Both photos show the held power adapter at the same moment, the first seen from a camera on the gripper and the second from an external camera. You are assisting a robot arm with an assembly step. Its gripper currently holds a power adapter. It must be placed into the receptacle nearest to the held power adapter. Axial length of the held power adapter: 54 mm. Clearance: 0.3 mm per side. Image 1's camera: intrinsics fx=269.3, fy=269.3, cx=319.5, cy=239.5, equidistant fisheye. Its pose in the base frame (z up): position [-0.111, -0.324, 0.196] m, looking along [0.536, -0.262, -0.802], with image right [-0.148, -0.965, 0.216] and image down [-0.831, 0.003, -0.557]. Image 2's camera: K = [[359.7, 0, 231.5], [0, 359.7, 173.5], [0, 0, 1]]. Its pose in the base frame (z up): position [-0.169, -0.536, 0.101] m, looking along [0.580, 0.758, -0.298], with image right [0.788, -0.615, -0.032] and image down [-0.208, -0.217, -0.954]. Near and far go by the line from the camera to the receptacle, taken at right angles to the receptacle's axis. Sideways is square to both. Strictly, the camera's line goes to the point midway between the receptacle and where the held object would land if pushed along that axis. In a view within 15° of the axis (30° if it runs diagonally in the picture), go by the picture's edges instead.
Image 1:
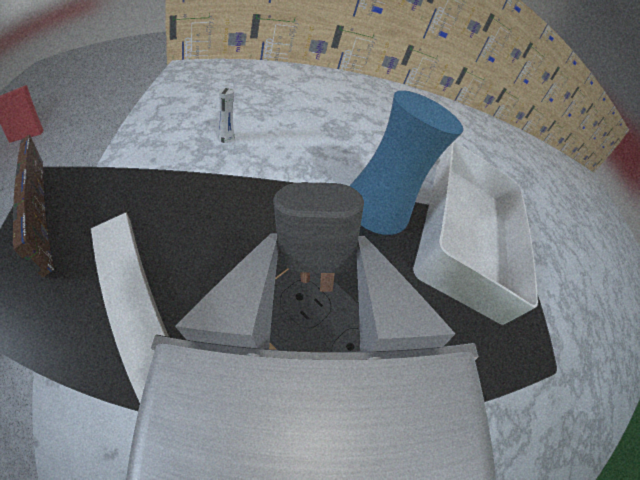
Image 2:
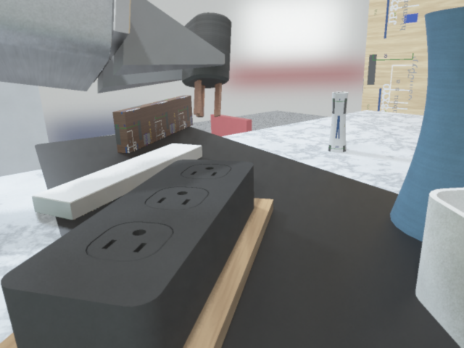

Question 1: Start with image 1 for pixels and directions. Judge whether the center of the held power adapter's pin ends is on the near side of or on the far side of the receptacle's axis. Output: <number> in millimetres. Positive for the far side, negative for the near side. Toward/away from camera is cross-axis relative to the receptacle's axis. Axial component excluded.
0
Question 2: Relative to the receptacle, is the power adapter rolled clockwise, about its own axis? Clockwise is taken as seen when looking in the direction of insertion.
No
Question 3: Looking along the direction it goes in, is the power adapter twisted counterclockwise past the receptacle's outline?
Yes.
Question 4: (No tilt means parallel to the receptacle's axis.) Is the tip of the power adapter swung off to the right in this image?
Yes.
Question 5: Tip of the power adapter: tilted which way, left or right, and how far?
14° to the right
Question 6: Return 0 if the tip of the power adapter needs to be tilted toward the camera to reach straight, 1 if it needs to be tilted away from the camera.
1
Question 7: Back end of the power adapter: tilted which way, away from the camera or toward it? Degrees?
Away from the camera, 6°
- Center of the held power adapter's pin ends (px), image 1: (316, 280)
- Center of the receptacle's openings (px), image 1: (305, 303)
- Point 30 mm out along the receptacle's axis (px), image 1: (315, 283)
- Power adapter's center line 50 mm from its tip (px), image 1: (318, 203)
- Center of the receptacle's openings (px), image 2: (206, 171)
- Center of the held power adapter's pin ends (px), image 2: (203, 116)
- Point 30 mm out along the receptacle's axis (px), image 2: (203, 122)
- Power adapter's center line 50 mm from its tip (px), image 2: (207, 29)
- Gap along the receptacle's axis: 33 mm
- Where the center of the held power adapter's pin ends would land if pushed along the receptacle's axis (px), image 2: (206, 170)
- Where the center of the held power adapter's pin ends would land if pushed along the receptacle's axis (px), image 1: (305, 302)
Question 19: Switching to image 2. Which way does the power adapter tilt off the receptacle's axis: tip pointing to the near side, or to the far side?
Near side
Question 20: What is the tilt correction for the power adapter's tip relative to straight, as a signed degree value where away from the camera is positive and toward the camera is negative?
+14°
